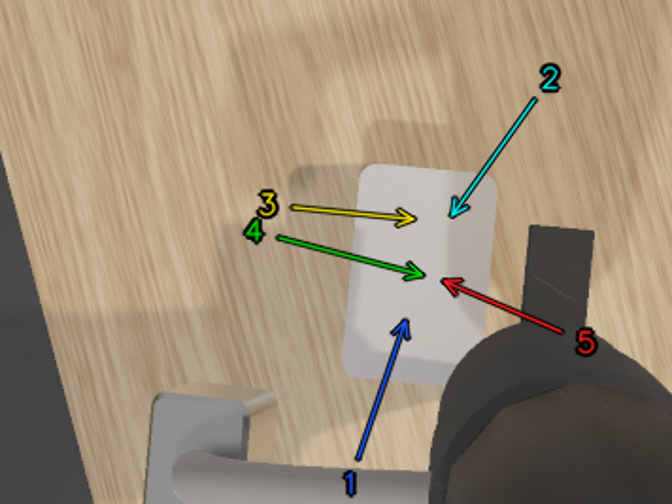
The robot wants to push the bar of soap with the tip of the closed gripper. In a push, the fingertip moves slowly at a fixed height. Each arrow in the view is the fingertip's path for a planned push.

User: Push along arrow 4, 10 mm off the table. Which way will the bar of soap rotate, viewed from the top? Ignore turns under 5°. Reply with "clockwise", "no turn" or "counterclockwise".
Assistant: no turn
